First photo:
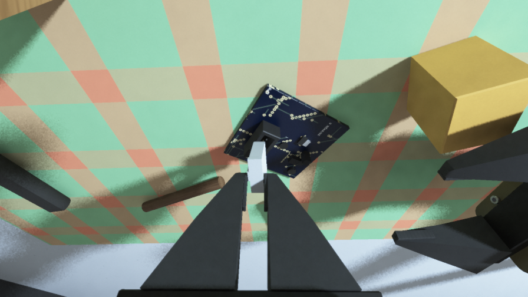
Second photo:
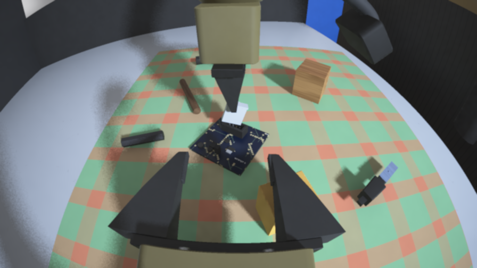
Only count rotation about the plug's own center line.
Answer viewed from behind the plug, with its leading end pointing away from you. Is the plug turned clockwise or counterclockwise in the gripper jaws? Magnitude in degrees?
counterclockwise, 6°
